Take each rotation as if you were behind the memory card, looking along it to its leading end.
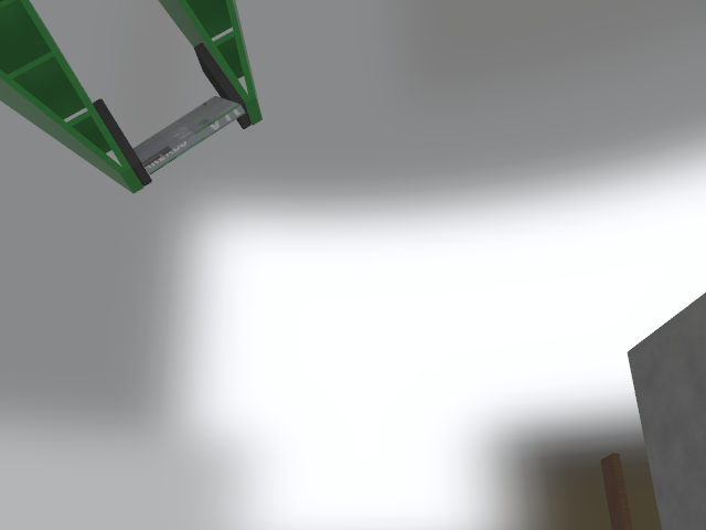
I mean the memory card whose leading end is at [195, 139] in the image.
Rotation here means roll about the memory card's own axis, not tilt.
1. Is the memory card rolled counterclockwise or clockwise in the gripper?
clockwise
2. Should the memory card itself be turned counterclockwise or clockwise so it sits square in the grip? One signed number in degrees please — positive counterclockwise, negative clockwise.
3
